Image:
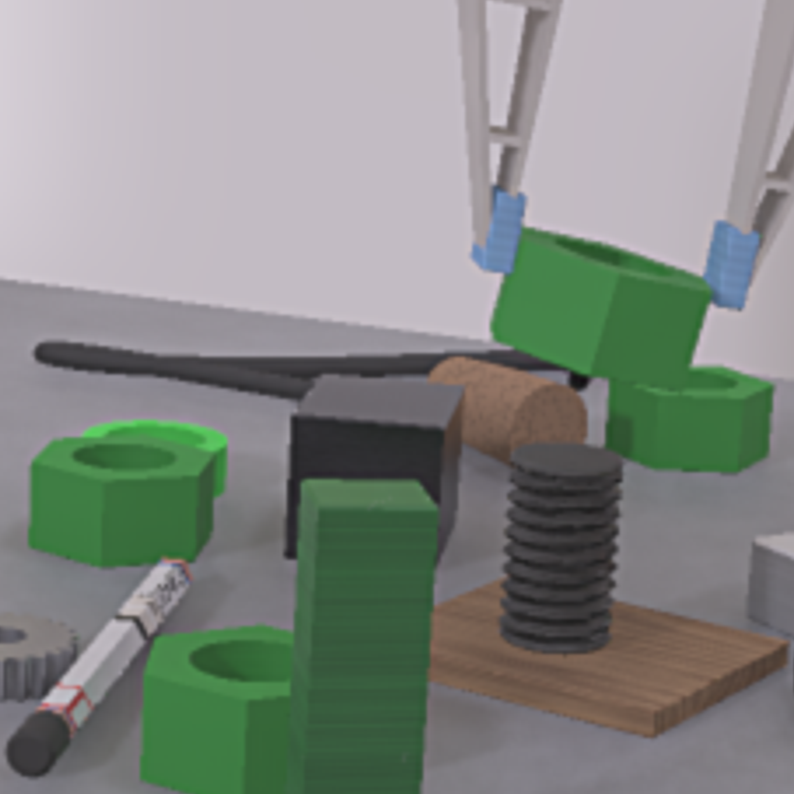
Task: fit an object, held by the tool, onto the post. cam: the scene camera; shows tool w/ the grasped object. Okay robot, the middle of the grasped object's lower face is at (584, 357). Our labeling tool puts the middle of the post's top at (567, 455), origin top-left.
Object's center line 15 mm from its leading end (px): (605, 284)
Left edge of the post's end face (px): (514, 451)
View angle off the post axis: 76°
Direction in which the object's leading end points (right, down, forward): [-0.27, 0.95, 0.18]
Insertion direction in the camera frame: [-0.06, 0.97, 0.23]
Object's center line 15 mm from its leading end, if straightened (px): (589, 282)
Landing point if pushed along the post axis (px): (575, 476)

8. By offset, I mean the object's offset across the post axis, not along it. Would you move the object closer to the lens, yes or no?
No

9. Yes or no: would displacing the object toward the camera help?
No

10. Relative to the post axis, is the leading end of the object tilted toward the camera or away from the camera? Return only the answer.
Toward

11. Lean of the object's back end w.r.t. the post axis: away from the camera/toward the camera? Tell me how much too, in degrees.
Away, 3°

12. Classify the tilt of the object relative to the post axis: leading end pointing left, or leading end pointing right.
Left
